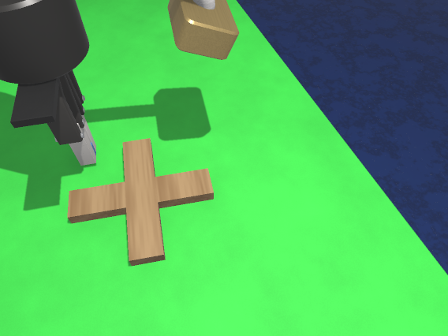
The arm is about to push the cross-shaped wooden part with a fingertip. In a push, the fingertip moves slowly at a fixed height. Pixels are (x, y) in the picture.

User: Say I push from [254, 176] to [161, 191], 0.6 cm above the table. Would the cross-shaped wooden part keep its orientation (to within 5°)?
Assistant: Yes.
